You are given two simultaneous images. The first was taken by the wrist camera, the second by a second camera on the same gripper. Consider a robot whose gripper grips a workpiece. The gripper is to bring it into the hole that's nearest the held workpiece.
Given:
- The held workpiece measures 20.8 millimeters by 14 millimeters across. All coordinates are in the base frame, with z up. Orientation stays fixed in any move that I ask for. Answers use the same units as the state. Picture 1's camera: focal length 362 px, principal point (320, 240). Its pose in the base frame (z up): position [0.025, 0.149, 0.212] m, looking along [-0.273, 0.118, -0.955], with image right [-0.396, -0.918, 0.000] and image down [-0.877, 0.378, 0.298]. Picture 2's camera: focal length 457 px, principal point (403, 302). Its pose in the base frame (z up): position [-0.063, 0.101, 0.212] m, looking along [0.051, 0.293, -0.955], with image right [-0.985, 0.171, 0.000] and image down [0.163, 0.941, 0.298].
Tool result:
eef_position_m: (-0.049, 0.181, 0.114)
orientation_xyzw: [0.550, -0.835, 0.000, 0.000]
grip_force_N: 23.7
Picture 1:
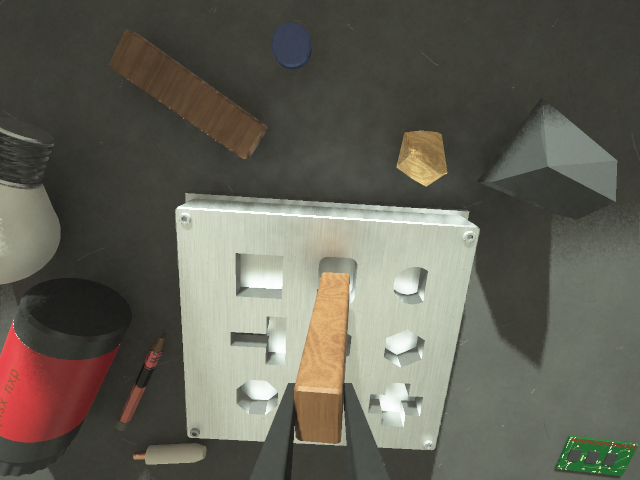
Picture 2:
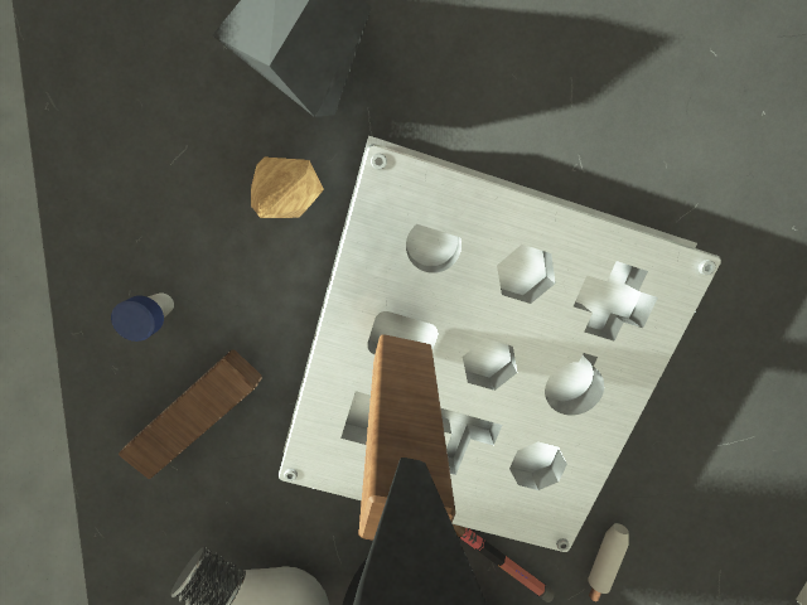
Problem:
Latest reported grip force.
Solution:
23.7 N
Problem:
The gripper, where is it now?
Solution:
(-0.049, 0.181, 0.114)
